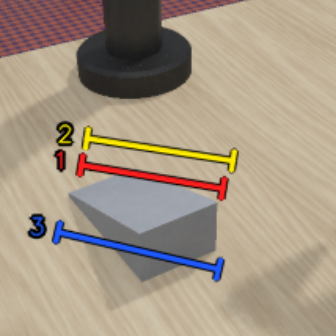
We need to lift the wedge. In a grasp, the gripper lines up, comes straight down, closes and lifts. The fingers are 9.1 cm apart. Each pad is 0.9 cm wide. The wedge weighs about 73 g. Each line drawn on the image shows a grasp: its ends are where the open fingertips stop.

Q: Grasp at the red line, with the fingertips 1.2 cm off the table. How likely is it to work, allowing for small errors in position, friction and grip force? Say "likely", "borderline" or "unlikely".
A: unlikely
